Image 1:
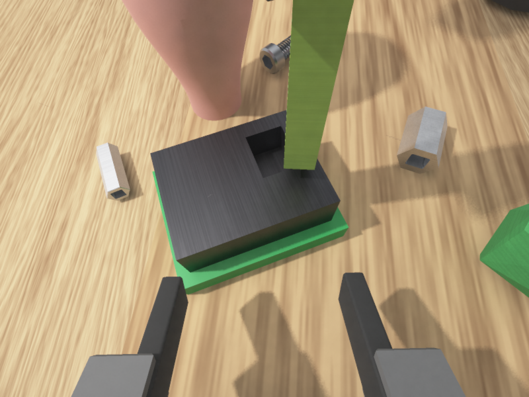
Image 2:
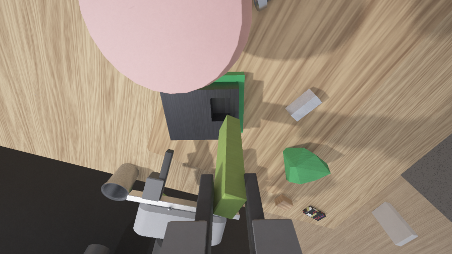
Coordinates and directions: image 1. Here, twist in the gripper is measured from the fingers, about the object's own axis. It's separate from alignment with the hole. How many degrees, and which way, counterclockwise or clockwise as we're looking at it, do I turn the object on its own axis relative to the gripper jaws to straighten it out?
25 degrees counterclockwise
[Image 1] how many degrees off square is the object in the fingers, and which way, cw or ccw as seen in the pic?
25° cw
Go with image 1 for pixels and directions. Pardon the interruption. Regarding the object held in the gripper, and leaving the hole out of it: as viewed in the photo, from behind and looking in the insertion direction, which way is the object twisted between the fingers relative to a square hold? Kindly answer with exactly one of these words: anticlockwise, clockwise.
clockwise
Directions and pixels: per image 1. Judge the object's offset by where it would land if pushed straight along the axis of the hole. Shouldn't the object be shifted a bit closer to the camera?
No
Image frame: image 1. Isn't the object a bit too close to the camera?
Yes
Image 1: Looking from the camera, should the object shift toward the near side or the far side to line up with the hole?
Far side
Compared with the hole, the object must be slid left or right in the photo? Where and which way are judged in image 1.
Left
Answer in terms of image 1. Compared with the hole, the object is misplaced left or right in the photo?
Right
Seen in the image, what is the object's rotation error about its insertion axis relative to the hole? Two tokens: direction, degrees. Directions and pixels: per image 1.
clockwise 25
